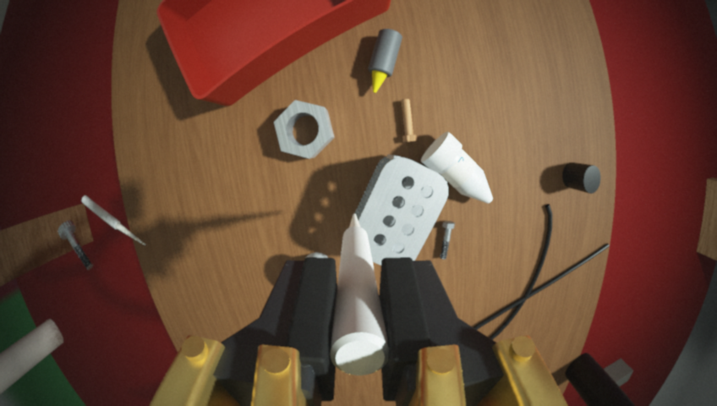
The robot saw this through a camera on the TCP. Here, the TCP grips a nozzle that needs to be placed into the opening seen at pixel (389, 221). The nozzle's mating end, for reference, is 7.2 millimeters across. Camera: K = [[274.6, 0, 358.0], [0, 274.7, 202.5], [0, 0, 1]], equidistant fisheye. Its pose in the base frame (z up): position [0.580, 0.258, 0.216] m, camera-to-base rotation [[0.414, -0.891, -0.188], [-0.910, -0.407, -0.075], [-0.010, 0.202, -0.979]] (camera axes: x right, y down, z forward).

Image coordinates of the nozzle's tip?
[354, 214]
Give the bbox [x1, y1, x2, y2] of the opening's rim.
[382, 215, 395, 227]
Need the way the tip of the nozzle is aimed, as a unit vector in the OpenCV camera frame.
[-0.02, -0.16, 0.99]
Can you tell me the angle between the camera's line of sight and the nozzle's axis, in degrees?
12°
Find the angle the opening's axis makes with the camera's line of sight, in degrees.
17°
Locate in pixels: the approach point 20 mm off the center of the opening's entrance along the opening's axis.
[392, 231]
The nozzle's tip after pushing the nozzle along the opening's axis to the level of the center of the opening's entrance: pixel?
[354, 212]
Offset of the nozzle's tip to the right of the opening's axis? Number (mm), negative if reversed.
-21.5
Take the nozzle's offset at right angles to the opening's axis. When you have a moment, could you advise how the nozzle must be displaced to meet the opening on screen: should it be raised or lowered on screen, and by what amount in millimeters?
Lowered, 5.8 mm
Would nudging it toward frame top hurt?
Yes
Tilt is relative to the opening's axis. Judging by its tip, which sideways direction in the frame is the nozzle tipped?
Left
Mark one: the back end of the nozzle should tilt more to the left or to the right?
left
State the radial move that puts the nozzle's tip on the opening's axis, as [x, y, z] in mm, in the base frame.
[3.7, -22.0, 0.0]
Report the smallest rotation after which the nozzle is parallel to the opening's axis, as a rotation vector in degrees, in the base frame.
[-1, -3, 0]
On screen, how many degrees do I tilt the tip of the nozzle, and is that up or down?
3°, up
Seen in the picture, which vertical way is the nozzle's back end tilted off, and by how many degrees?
Up, 3°
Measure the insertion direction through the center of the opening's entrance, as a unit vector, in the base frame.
[0.00, 0.00, -1.00]
